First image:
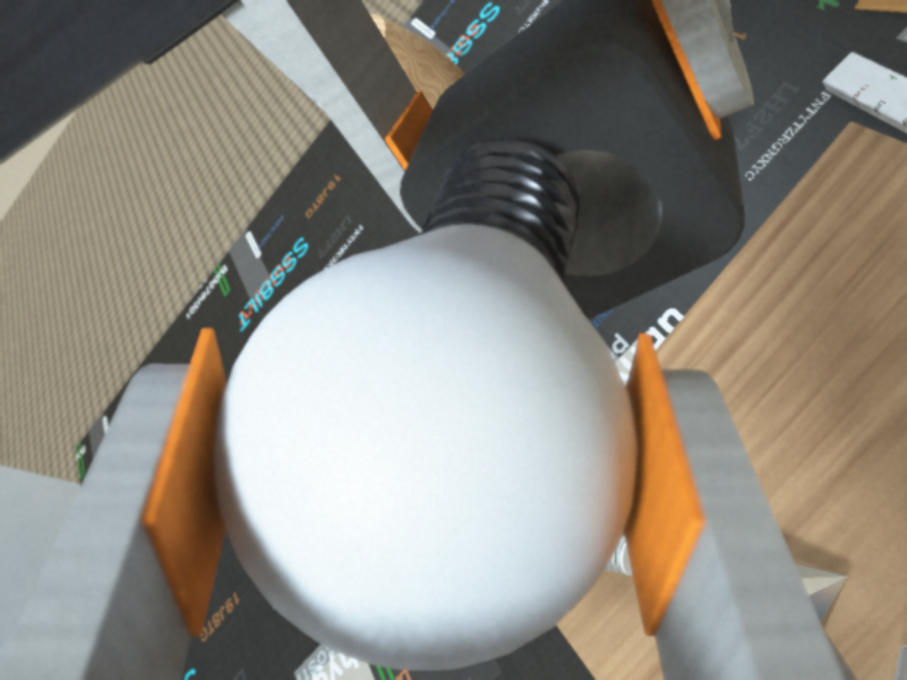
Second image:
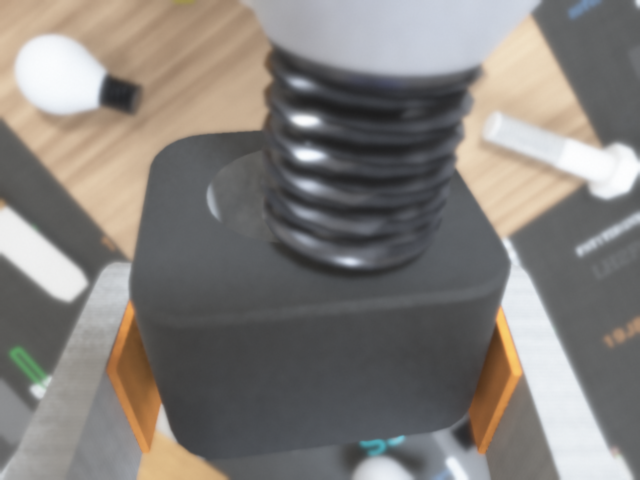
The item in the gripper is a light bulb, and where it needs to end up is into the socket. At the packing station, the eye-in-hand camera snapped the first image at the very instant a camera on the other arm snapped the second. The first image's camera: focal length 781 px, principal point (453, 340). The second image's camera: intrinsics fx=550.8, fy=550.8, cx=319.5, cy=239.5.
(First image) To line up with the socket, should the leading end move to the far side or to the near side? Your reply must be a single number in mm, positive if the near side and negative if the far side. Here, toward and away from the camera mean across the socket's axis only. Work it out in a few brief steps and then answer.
The first image: leading end at (512, 195), socket at (585, 217)
The second image: leading end at (350, 215), socket at (293, 188)
Let g be the gap along the axis, d the offset away from the first image's camera, and s the offset to the right in the first image
s ≈ -9.2 mm
In the first image it looks -1.6 mm out along the axis: 0.55 g + 0.83 d + 0.07 s = -1.6
In the second image it looks -2.6 mm out along the axis: 0.83 g + 0.42 d + 0.36 s = -2.6
Solving: g = 2.2 mm, d = -2.6 mm
Final answer: -2.6
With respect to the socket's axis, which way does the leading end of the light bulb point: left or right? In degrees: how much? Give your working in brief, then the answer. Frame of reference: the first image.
Leading end at (512, 195)
50 mm back along its center line: (386, 570)
If it were straight, that would be at (419, 557)
The difference has a component of 33.2 px left
At about 13.14 px/mm, that's 33.2 / 13.14 = 2.5 mm
Its back end leans asin(2.5 / 50) = 3° that way, so its leading end points right
Final answer: 3 degrees right
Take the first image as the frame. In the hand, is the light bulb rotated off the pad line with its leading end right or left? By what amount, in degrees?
15 degrees right
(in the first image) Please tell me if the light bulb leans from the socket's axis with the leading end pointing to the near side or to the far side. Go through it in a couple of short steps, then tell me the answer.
Leading end at (512, 195)
50 mm back along its center line: (386, 570)
If it were straight, that would be at (419, 557)
The difference has a component of 22.9 px to the far side
At about 6.9 px/mm, that's 22.9 / 6.9 = 3.3 mm
Its back end leans asin(3.3 / 50) = 4° that way, so its leading end points to the near side
Final answer: near side
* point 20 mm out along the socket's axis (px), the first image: (571, 322)
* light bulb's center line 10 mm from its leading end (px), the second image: (364, 117)
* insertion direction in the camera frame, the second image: [0.00, 0.77, 0.63]
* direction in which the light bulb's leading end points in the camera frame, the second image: [-0.08, 0.79, 0.61]
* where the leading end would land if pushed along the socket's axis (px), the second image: (349, 232)
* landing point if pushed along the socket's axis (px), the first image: (515, 186)
